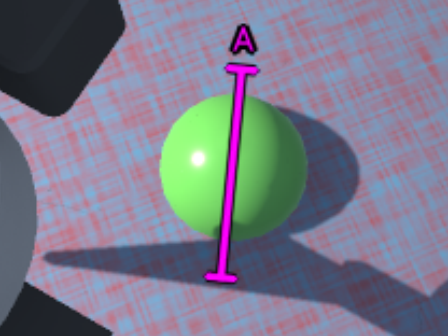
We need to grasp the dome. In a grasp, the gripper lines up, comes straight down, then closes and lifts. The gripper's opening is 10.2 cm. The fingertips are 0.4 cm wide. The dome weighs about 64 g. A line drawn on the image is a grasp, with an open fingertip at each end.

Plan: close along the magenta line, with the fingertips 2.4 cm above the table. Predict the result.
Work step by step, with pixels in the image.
Open fingertips: (221, 277) and (241, 69)
Way in: clear.
The fingers overlap it by 1.3 cm from their tips.
They meet a corner or a slope.
That's too steep for friction to hold.
Answer: It slips out of the fingers as they lift.
